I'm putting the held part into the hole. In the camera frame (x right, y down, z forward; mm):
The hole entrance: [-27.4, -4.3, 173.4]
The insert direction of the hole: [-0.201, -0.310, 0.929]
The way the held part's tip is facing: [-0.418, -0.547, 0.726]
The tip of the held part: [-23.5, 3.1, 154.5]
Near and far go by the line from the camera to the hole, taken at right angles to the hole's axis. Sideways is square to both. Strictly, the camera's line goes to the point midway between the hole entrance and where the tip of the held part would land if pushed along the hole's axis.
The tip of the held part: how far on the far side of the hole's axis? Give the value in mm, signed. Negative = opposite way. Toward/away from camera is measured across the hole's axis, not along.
+1

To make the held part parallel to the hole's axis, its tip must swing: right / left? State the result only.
right

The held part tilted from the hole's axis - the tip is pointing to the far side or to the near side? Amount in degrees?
19° to the near side

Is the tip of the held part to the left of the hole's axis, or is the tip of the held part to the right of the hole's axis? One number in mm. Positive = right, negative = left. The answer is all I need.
0
